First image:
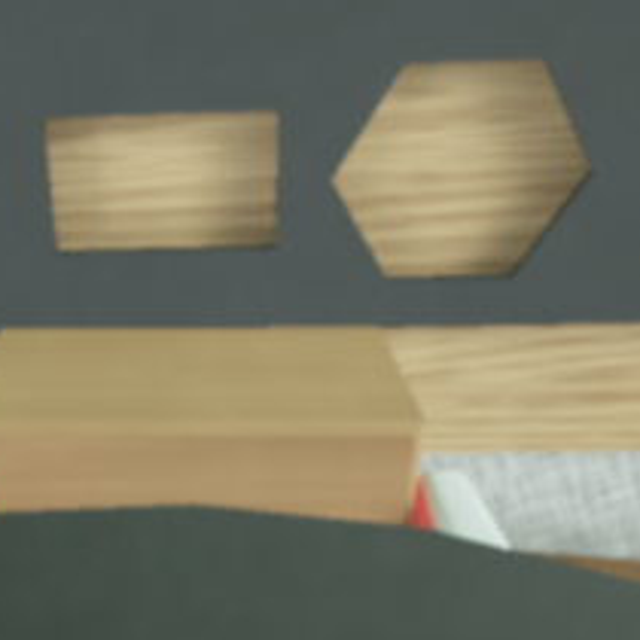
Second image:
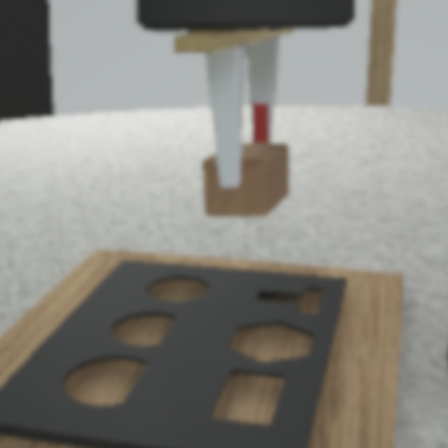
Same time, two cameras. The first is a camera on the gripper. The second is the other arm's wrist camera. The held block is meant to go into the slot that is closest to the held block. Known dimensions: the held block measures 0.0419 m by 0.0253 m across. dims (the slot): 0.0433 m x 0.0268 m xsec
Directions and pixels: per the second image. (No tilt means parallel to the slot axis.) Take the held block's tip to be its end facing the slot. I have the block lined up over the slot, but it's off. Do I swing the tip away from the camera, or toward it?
Away from the camera.
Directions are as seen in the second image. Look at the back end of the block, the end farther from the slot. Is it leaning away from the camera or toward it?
Away
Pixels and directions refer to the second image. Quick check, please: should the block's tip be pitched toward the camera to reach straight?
No
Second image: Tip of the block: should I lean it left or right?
Left.
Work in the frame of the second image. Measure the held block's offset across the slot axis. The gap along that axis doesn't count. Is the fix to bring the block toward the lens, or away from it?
Toward the lens, 6.8 mm.
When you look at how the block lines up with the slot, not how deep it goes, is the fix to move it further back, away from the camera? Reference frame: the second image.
No
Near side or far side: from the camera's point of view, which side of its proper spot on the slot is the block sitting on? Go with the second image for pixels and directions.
Far side
